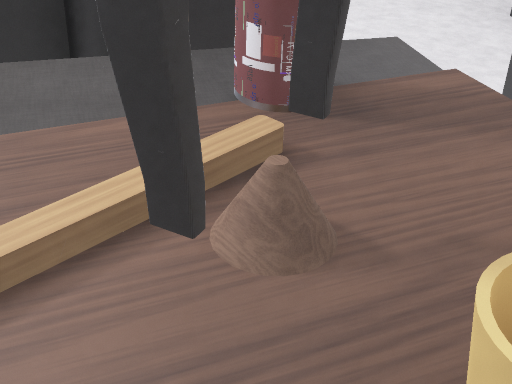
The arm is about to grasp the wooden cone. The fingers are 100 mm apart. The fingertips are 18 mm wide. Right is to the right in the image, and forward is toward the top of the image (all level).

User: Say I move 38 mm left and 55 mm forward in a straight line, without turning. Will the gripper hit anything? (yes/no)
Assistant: no
